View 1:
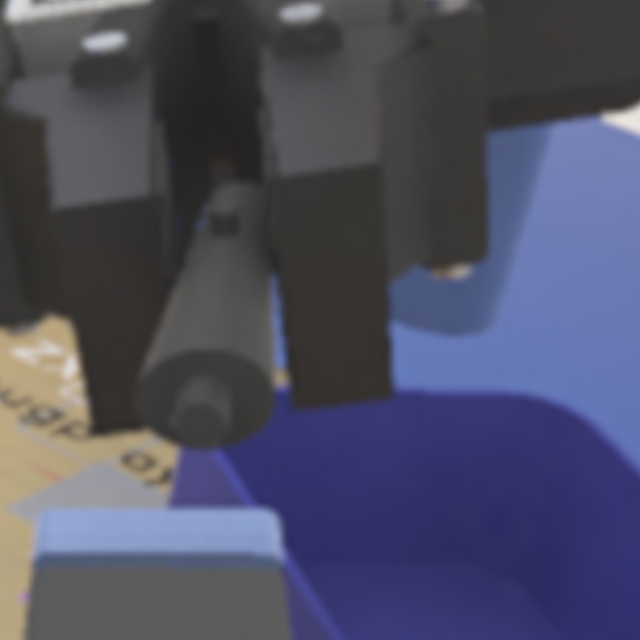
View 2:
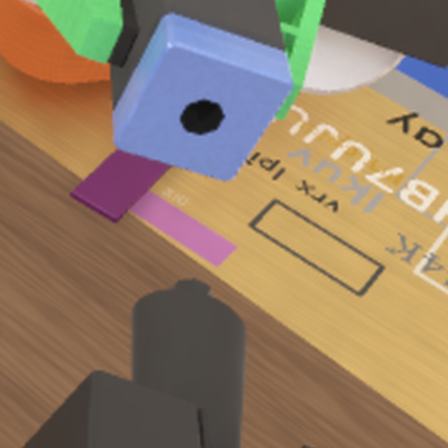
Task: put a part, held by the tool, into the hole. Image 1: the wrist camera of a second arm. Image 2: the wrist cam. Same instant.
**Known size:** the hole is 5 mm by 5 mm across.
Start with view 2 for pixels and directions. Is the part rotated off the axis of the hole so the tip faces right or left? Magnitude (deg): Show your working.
Tip at x=189, y=293
10 mm back along its center line: x=188, y=366
If it were straight, that would be at x=198, y=369
The difference has a component of 9.5 px left
At about 10.54 px/mm, that's 9.5 / 10.54 = 0.9 mm
Its tail end leans asin(0.9 / 10) = 5° that way, so its tip points right
=> 5° right
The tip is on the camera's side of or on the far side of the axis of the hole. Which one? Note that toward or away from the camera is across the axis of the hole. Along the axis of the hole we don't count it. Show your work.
View 2: tip at x=189, y=293, hole at x=202, y=117
View 1: tip at x=200, y=426, hole at x=156, y=609
Let g be the gap along the axis, d the offset away from view 2's camera, and s the offset to the right in view 2
s ≈ -3.6 mm
In view 2 it looks 17.0 mm out along the axis: 0.62 g + 0.78 d + 0.02 s = 17.0
In view 1 it looks 15.0 mm out along the axis: 0.55 g - 0.71 d + 0.44 s = 15.0
Solving: g = 28.8 mm, d = -1.0 mm
=> Camera's side
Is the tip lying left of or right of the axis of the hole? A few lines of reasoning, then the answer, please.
Tip at x=189, y=293, hole at x=202, y=117
Gap along the axis ≈ 28.7 mm
Pushed straight in, it lands at x=170, y=115
Its miss has a component of 30.9 px left
Scale that way ≈ 8.66 px/mm
Offset = 30.9 / 8.66 = 3.6 mm
=> Left
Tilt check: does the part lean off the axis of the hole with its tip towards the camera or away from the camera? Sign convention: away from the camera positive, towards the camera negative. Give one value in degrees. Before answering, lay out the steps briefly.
If it were straight, the part would be seen about 47° from end-on
It's seen about 44° from end-on
Its tail end leans 47 - 44 = 3° towards the camera, so its tip points away from the camera
=> +3
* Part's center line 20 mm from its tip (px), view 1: x=218, y=325
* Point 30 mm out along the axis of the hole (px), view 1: x=157, y=407
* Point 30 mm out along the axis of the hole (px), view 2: x=227, y=305
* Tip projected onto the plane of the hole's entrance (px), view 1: x=208, y=621
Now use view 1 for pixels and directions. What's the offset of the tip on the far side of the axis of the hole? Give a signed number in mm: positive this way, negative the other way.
+1.1
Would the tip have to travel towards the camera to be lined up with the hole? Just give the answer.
Yes
